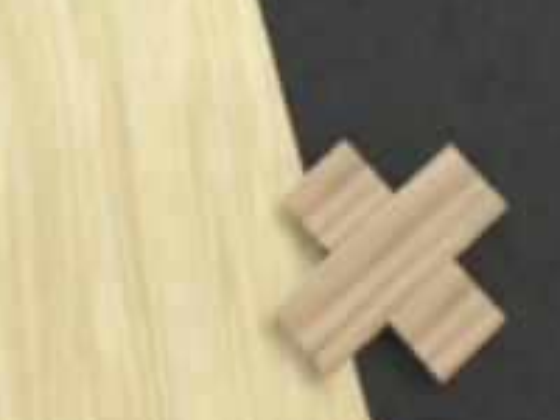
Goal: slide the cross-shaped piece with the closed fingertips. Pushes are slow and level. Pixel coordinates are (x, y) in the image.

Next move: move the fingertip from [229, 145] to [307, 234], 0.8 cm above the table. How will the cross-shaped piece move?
It slides, and turns counterclockwise by about 5° (seen from above).
